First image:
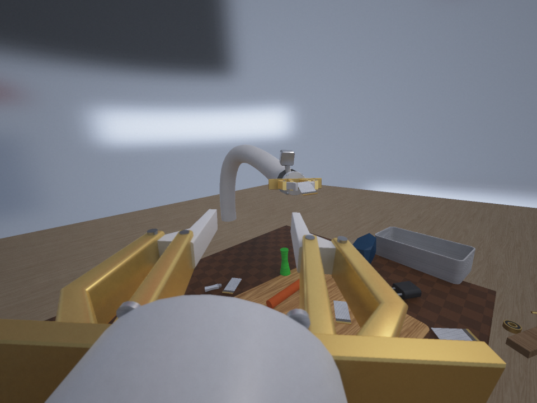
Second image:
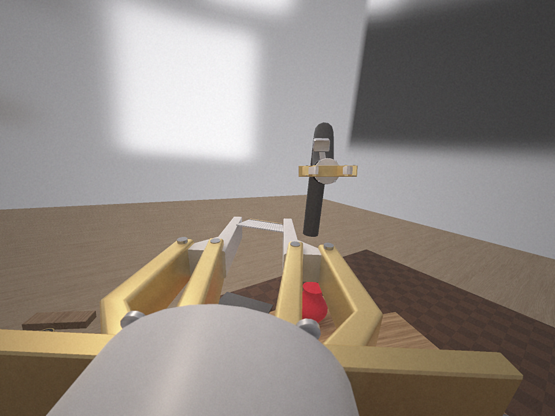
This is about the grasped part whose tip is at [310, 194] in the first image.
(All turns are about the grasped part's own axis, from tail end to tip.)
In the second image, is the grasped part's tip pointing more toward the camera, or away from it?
Away
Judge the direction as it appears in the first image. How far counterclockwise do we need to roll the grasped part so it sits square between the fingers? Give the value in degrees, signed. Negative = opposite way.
-6
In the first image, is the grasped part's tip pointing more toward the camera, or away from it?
Toward
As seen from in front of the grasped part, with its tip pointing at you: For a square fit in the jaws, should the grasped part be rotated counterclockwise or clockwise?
Clockwise
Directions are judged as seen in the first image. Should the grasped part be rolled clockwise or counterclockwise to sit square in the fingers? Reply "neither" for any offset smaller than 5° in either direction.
Clockwise
